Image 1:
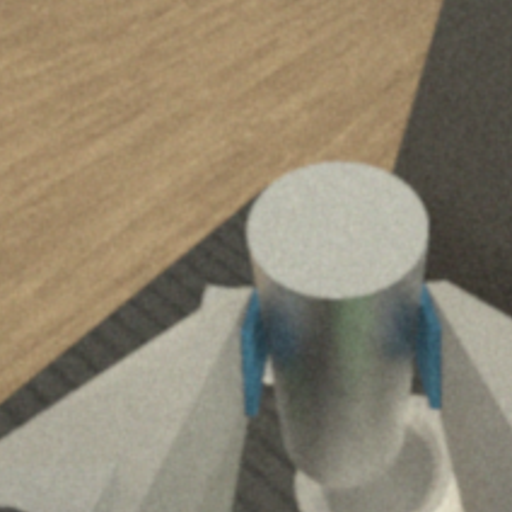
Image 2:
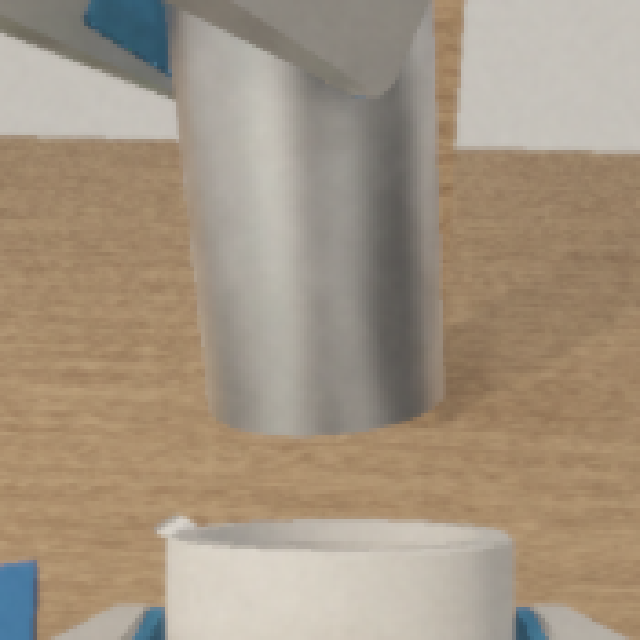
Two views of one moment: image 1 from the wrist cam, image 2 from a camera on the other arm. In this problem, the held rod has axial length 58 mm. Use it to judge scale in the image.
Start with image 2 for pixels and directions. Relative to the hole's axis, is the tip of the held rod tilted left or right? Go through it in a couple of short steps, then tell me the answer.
Tip at (326, 396)
20 mm back along its center line: (312, 193)
If it were straight, that would be at (326, 199)
The difference has a component of 13.2 px left
At about 10.25 px/mm, that's 13.2 / 10.25 = 1.3 mm
Its back end leans asin(1.3 / 20) = 4° that way, so its tip points right
Final answer: Right
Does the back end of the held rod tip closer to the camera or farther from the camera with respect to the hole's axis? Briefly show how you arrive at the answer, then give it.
If it were straight, the held rod would be seen about 93° from end-on
It's seen about 73° from end-on
Its back end leans 93 - 73 = 20° closer to the camera, so its tip points farther from the camera
Final answer: Closer
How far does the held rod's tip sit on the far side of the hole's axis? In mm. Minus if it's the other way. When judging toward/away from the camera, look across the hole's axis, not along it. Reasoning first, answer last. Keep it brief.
Image 2: tip at (326, 396), hole at (340, 532)
Image 1: tip at (343, 424), hole at (373, 464)
Let g be the gap along the axis, d the offset away from image 2's camera, and s the offset to the right in image 2
s ≈ -1.3 mm
In image 2 it looks 13.6 mm out along the axis: 1.0 g + 0.09 d = 13.6
In image 1 it looks -2.3 mm across the axis (right is positive): -0.65 d + 0.76 s = -2.3
Solving: g = 13.4 mm, d = 2.0 mm
Final answer: 2.0
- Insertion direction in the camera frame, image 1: [0.28, 0.84, 0.46]
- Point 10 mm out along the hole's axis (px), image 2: (340, 431)
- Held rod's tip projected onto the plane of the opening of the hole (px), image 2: (326, 530)
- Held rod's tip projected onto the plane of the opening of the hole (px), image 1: (361, 467)
